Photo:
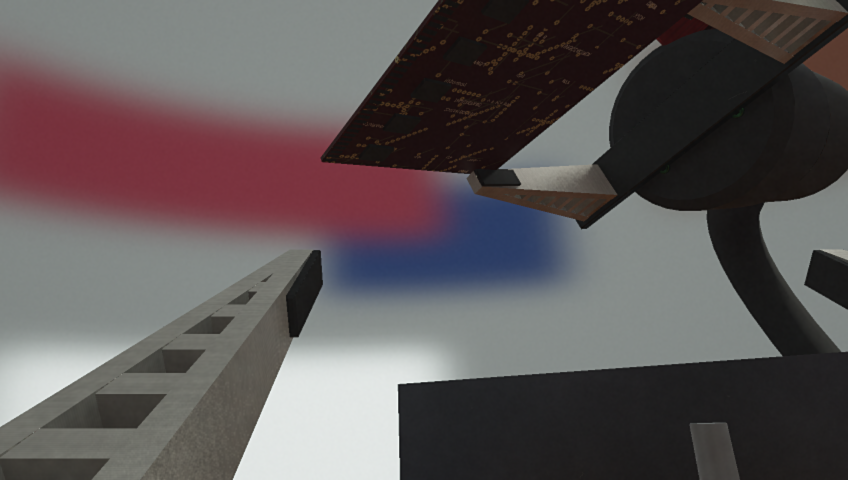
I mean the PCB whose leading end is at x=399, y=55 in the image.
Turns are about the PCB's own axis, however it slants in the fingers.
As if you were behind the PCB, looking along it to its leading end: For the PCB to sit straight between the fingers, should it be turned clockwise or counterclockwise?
clockwise

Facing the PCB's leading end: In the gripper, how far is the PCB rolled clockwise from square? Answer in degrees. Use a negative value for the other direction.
6

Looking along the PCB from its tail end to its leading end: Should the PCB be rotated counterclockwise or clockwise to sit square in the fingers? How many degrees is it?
clockwise, 6°

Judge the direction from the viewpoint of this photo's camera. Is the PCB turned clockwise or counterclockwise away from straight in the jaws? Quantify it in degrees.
clockwise, 6°
